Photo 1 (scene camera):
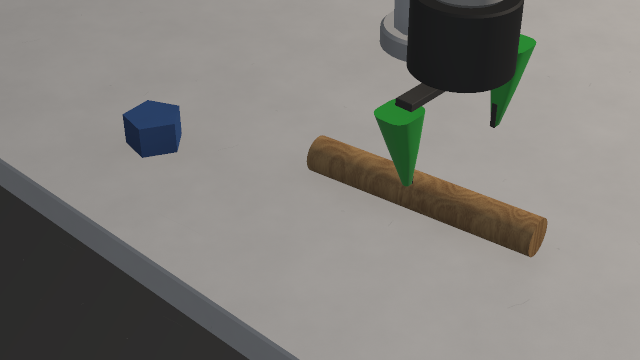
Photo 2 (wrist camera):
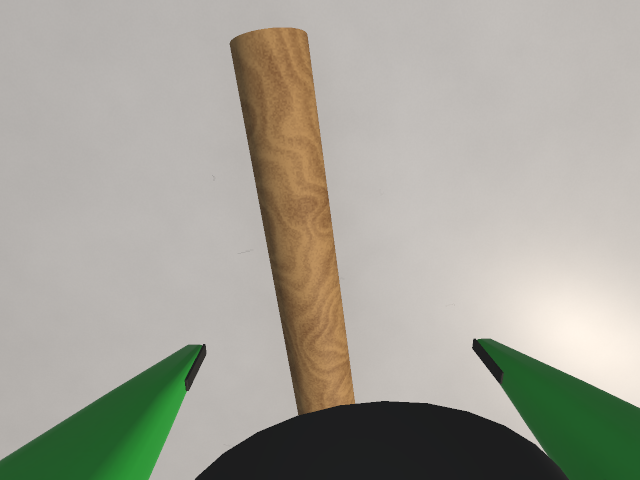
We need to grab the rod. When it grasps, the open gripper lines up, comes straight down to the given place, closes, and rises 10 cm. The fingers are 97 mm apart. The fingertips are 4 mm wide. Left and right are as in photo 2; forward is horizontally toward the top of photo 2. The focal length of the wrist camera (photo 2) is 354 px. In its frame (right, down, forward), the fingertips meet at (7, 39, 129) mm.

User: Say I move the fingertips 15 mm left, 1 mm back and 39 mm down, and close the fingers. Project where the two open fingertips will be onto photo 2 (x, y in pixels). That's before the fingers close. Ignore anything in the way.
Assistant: (197, 303) and (404, 299)

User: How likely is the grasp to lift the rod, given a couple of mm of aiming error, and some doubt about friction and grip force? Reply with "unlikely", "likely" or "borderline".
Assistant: likely

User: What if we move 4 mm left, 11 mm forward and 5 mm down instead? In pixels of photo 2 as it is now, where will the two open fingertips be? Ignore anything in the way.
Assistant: (194, 315) and (458, 311)

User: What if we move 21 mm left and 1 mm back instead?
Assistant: (147, 353) and (415, 347)
